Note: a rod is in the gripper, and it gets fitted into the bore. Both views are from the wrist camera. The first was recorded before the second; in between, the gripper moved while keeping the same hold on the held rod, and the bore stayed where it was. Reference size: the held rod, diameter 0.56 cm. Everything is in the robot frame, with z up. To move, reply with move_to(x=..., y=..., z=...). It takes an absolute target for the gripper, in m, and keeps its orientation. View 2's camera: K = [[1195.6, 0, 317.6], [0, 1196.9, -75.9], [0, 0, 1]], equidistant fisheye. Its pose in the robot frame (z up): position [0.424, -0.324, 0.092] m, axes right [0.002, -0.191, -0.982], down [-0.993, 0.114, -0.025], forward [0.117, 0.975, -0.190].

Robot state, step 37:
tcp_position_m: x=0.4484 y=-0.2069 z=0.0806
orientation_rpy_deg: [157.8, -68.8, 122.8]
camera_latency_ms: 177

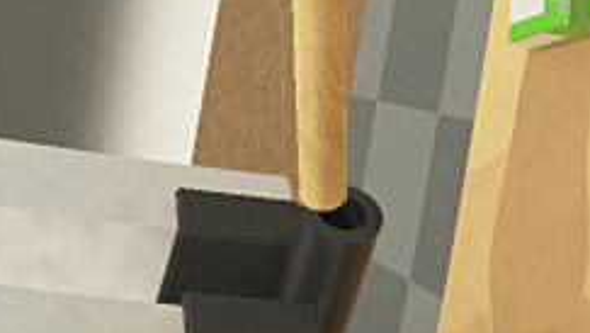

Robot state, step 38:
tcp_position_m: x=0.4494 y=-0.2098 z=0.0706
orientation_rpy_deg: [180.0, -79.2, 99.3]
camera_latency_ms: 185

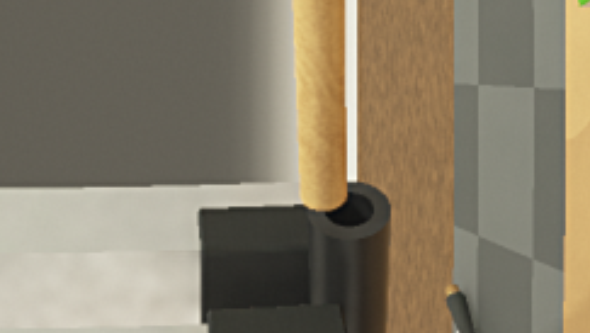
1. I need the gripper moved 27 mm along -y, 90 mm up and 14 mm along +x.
move_to(x=0.4634, y=-0.2368, z=0.1606)
